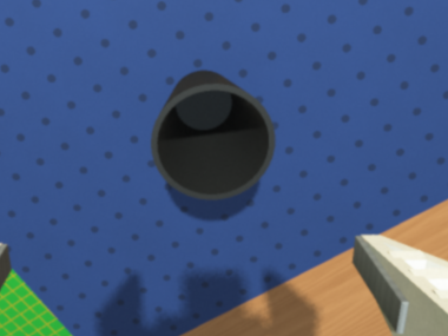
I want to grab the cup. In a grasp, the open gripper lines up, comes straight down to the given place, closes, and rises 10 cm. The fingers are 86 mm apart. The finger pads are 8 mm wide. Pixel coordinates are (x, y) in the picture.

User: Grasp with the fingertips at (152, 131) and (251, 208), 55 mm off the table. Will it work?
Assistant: No
